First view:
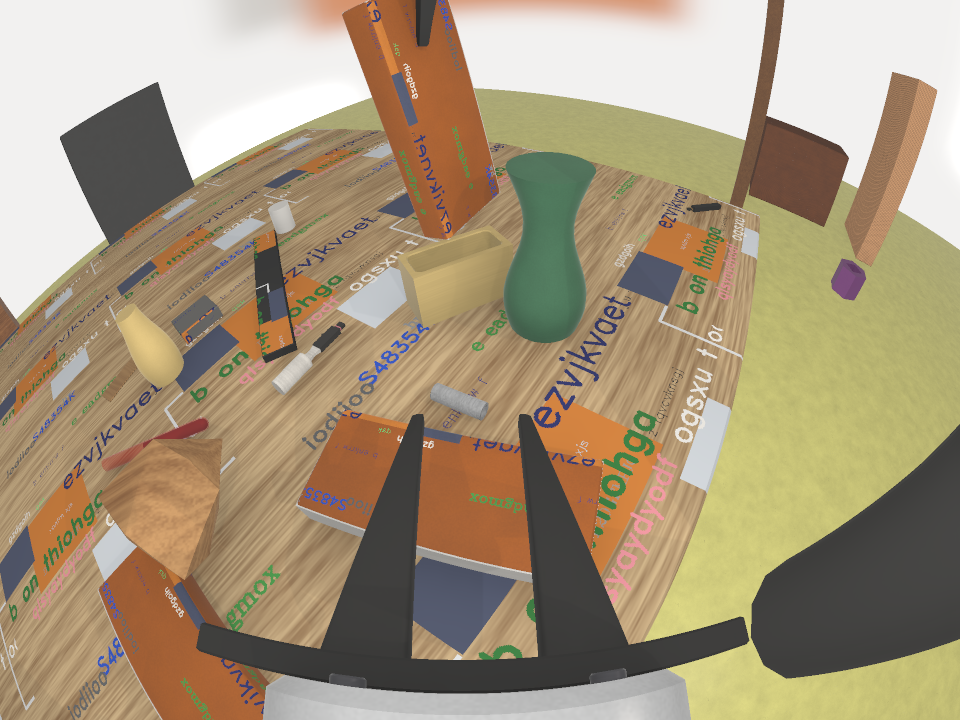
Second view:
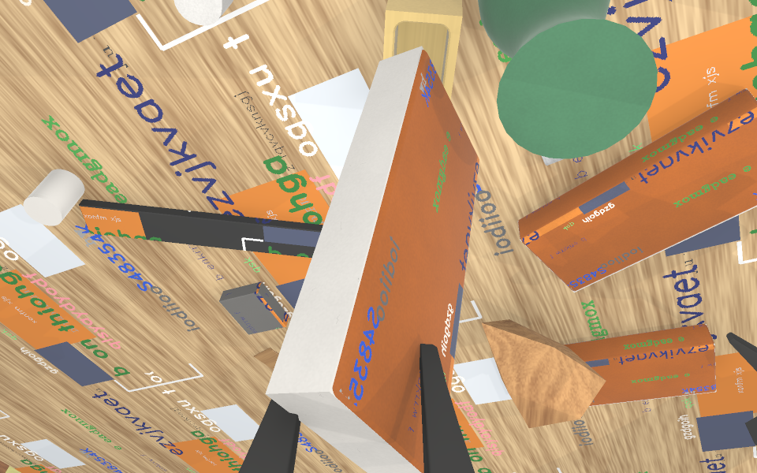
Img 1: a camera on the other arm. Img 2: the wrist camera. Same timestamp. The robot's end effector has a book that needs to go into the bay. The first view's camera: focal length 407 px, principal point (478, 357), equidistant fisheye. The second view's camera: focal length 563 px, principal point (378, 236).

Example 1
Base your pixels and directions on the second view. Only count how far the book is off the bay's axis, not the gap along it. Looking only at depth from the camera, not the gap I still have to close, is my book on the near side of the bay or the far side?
It's on the near side.
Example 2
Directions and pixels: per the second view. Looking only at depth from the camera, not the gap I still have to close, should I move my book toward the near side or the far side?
Toward the far side.
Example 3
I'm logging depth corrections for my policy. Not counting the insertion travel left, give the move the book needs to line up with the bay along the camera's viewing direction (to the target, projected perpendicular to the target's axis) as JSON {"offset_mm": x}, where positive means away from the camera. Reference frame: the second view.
{"offset_mm": 5.2}
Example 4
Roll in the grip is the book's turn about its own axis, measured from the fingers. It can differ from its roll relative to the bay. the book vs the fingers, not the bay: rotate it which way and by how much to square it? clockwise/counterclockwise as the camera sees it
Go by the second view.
clockwise, 30.5°
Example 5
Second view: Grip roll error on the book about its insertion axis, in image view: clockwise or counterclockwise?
counterclockwise
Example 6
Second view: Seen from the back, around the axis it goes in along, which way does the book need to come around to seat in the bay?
Clockwise
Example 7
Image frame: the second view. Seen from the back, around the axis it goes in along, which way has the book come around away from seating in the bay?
Counterclockwise
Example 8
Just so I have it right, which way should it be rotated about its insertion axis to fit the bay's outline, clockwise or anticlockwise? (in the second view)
Clockwise
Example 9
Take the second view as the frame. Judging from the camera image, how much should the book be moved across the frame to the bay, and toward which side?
7.1 mm toward the left
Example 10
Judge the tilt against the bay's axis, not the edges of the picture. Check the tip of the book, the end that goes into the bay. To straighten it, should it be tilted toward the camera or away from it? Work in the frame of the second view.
Away from it
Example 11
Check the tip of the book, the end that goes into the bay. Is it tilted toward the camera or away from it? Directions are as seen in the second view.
Toward the camera
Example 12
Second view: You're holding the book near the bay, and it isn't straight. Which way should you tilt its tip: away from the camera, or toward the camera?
away
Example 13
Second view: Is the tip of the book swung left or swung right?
It's swung right.
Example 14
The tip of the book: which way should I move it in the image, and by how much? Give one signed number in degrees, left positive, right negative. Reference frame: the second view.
5.5°
